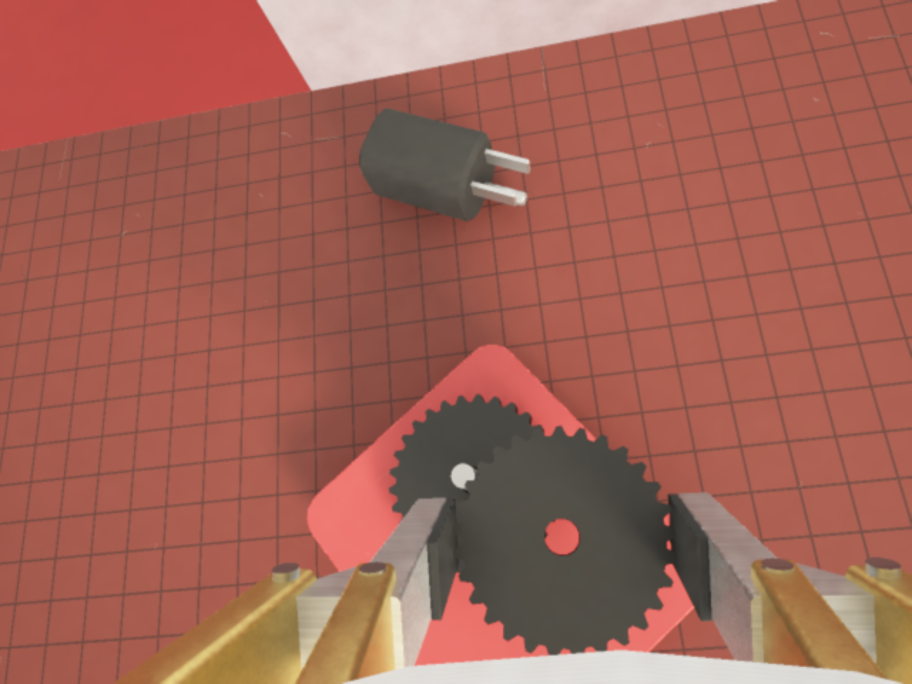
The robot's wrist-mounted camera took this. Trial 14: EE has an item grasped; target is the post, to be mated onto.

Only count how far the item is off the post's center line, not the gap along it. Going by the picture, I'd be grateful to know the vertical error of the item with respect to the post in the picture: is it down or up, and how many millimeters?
Down, 14.6 mm

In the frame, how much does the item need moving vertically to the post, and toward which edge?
14.6 mm, toward the top edge
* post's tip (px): (462, 475)
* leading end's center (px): (561, 536)
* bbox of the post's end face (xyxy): [451, 463, 474, 487]
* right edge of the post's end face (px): (474, 475)
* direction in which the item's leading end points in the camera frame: [0.13, 0.30, 0.95]

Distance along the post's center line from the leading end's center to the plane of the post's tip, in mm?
Unclear from nearly end-on: about 0 to 17 mm. A side view would help.
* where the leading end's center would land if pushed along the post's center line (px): (562, 536)
